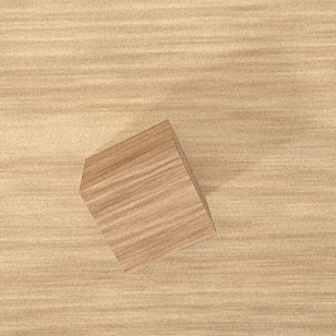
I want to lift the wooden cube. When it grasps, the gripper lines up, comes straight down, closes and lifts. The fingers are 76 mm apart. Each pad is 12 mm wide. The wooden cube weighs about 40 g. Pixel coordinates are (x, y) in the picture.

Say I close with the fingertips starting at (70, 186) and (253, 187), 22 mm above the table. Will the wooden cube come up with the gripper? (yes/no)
yes
